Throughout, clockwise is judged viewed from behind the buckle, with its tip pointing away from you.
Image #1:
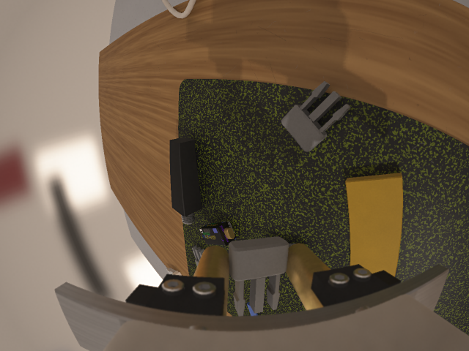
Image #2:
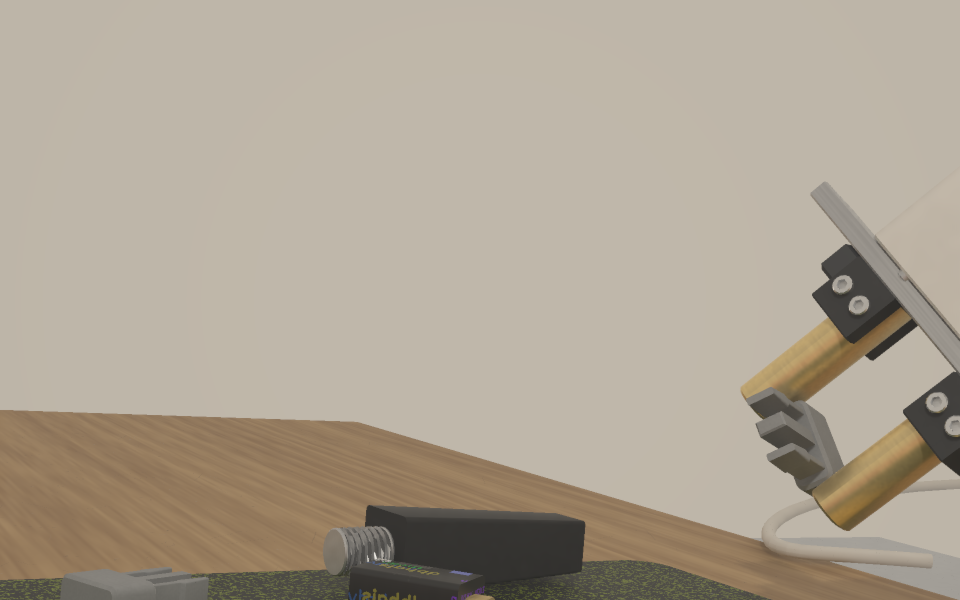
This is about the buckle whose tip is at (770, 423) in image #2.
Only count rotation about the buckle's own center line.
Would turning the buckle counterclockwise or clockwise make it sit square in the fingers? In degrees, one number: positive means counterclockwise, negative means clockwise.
-14

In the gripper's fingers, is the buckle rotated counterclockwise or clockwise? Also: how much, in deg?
counterclockwise, 14°
